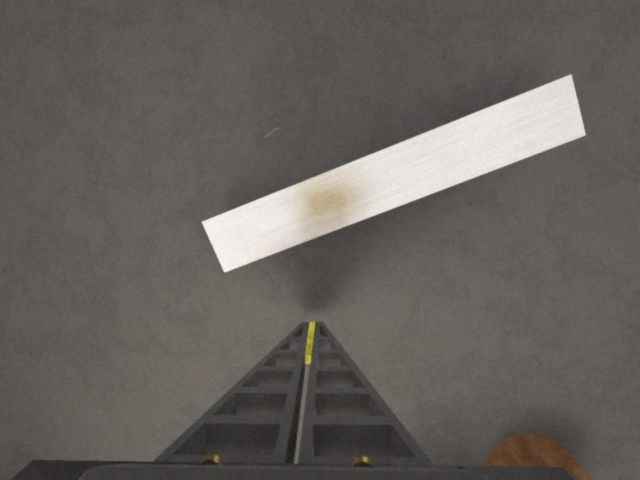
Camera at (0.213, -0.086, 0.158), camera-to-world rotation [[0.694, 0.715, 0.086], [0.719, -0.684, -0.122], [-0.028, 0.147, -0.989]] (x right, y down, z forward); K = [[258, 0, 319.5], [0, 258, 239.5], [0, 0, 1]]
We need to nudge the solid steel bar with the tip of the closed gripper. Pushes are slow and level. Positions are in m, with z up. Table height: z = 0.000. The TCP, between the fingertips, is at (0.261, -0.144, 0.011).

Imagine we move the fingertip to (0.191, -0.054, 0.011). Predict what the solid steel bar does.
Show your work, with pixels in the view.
The push goes from (312, 325) to (342, 129).
In the view, it goes mostly up.
The center of mass is at (379, 182).
The push's line passes left of the center of mass.
Pushing up, left of the center of mass, turns it clockwise.
Answer: It slides, and turns clockwise by about 30° (seen from above).

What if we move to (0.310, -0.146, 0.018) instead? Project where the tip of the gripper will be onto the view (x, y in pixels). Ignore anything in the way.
(368, 390)
